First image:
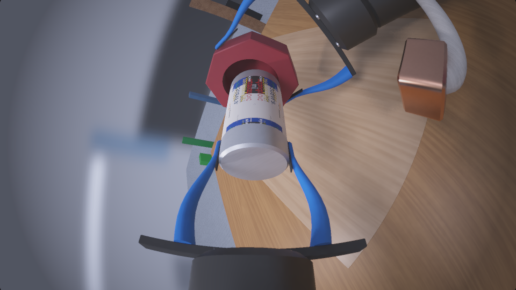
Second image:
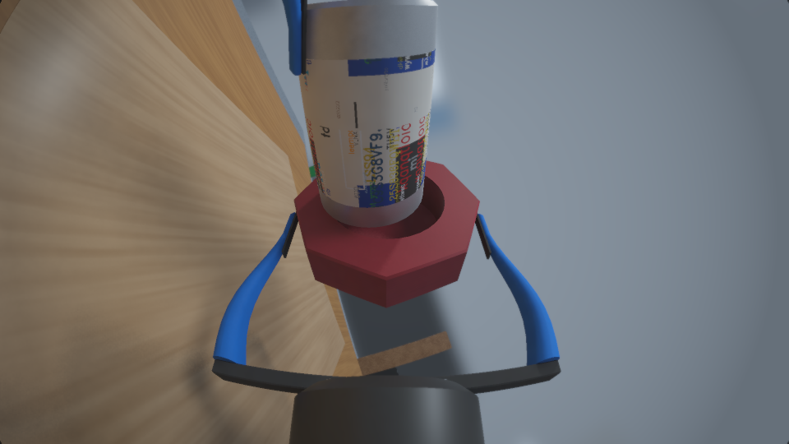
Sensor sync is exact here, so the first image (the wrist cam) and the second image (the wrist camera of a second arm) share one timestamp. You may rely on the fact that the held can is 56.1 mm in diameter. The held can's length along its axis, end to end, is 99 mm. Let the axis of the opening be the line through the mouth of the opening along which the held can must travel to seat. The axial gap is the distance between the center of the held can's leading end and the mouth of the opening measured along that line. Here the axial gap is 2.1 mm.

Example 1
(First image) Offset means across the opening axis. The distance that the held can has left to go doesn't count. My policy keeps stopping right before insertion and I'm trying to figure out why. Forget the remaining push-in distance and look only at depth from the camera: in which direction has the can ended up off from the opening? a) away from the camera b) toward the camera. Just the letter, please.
a
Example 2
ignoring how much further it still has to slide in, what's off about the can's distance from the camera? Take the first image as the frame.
it's too far
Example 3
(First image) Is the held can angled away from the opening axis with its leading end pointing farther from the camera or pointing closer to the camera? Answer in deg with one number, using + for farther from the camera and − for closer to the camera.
1
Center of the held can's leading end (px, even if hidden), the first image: (255, 89)
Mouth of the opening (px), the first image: (250, 83)
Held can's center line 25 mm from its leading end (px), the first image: (255, 103)
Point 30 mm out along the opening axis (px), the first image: (248, 101)
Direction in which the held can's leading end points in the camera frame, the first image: [0.00, -0.81, 0.59]
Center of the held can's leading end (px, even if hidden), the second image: (371, 193)
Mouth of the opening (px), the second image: (387, 196)
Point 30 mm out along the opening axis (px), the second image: (387, 149)
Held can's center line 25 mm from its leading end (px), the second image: (369, 154)
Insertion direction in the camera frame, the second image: [-0.02, 0.73, 0.69]
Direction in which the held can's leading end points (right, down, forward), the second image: [-0.01, 0.70, 0.72]
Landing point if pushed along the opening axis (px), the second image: (371, 196)
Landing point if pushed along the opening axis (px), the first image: (255, 88)
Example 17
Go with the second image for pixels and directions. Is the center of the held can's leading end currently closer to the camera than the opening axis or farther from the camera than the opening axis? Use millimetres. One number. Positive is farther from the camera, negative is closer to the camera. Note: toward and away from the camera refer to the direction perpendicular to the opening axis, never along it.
0.9
